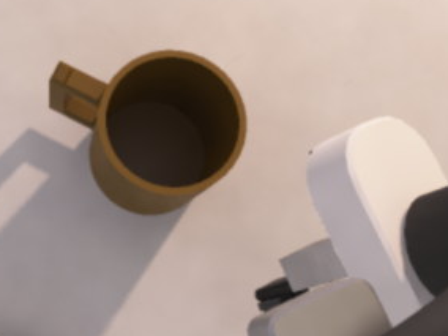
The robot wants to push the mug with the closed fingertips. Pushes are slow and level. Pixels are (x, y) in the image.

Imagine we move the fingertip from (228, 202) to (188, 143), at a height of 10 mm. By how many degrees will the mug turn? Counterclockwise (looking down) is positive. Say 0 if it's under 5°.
24
